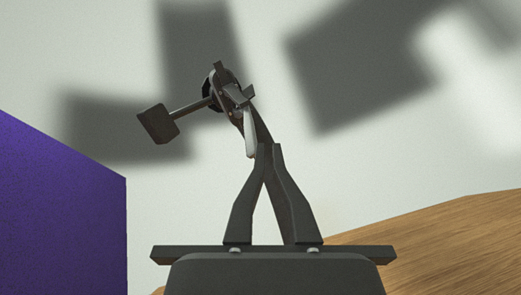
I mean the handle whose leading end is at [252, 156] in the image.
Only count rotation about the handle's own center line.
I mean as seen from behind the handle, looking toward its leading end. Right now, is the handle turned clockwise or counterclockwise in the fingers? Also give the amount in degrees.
clockwise, 17°

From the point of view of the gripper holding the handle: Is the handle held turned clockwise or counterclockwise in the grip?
clockwise

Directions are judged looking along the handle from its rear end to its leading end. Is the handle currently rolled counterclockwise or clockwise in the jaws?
clockwise
